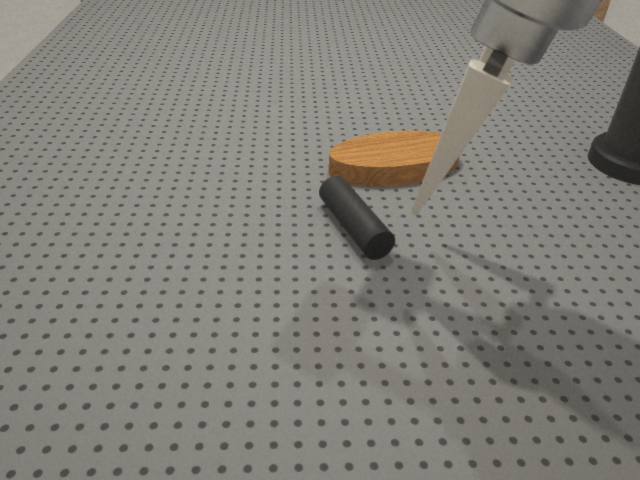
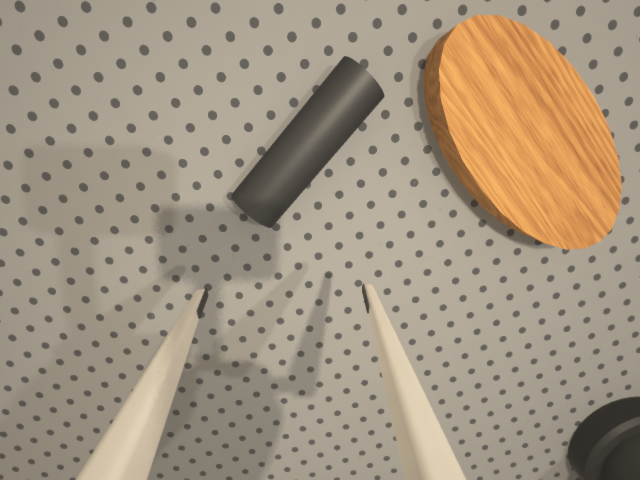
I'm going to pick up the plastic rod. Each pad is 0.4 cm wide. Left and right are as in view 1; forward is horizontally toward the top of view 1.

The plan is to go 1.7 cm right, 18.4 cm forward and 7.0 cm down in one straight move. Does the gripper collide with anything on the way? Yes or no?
Yes
